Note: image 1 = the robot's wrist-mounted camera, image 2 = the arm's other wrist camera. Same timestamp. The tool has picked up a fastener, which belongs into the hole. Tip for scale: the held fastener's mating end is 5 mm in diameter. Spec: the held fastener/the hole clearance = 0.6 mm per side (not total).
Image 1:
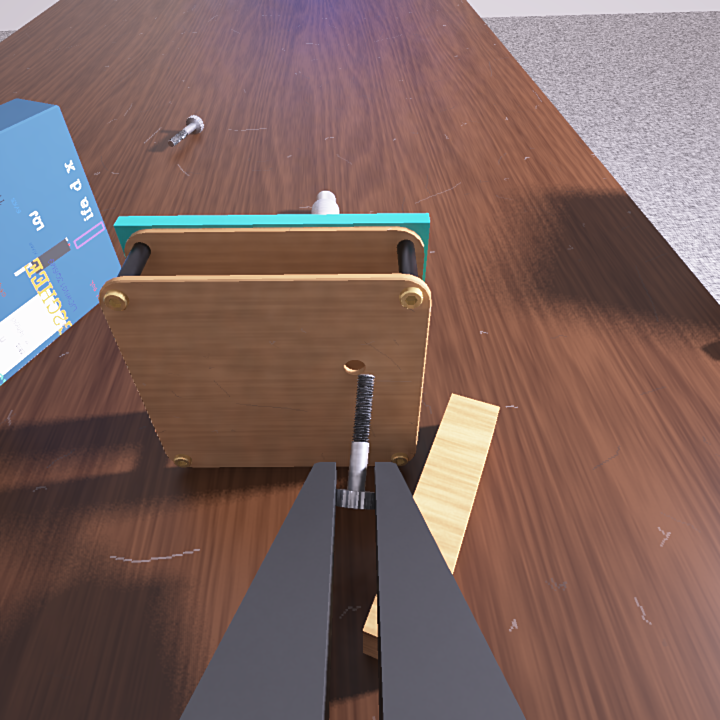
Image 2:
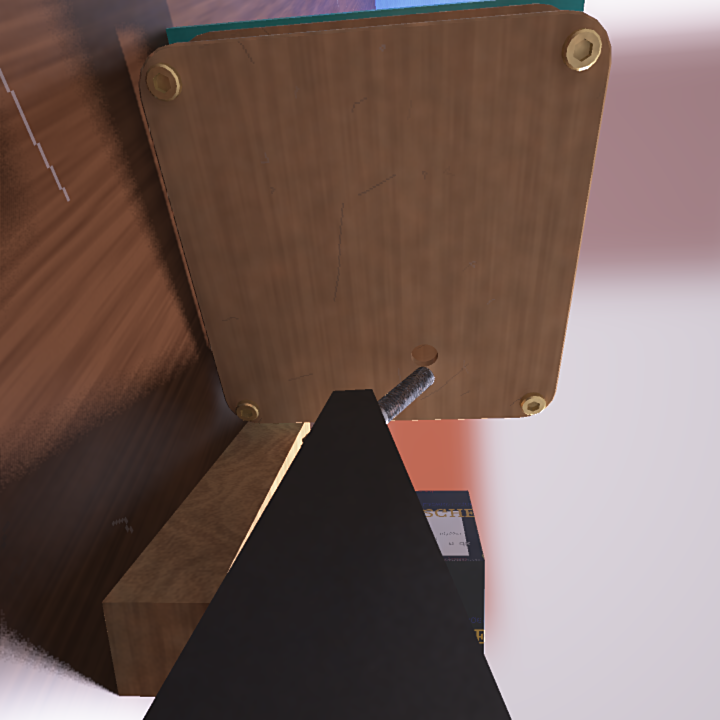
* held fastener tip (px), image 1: (366, 375)
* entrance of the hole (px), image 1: (354, 367)
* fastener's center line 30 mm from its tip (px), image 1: (356, 484)
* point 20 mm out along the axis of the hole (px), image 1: (354, 422)
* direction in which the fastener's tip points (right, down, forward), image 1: [0.09, -0.97, 0.20]
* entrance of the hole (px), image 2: (424, 355)
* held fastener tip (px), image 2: (425, 375)
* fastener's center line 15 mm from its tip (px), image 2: (388, 407)
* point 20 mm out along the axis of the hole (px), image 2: (428, 412)
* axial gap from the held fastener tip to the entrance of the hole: 3.4 mm
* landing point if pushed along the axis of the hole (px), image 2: (424, 367)
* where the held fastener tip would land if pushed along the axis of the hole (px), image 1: (366, 367)

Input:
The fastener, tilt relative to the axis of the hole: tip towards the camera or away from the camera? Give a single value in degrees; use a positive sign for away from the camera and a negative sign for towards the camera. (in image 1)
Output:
-33

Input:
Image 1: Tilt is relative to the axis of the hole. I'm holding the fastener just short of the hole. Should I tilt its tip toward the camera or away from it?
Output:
Away from the camera.

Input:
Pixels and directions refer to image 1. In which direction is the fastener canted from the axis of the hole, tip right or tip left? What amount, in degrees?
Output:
right, 5°

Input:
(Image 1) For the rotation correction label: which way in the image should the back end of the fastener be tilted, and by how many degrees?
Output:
Right, 5°

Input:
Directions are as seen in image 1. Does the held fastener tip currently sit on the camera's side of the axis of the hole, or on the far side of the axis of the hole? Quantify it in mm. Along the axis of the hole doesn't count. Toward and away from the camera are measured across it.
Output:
camera's side, 0.1 mm

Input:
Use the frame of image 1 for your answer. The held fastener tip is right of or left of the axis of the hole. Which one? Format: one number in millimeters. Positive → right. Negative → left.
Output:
3.3

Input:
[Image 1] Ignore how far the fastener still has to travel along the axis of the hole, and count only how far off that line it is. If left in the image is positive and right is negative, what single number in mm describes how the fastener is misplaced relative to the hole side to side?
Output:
-3.3 mm
